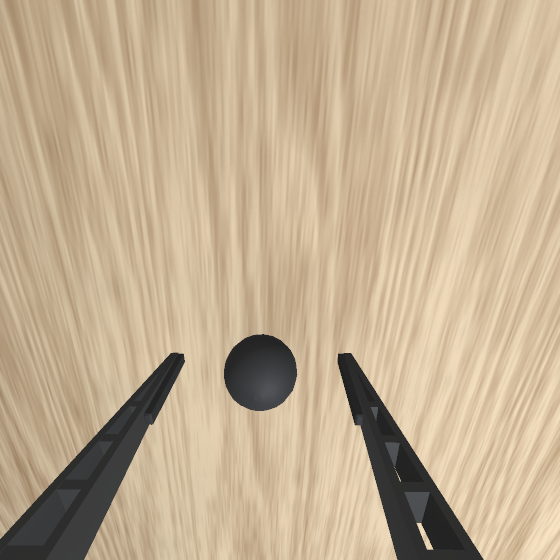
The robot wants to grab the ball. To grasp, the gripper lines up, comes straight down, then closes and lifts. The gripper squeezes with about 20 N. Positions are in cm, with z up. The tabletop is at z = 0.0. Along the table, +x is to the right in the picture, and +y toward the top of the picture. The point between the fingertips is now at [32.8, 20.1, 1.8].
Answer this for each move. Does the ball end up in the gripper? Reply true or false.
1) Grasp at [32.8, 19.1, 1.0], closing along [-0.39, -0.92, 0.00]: true
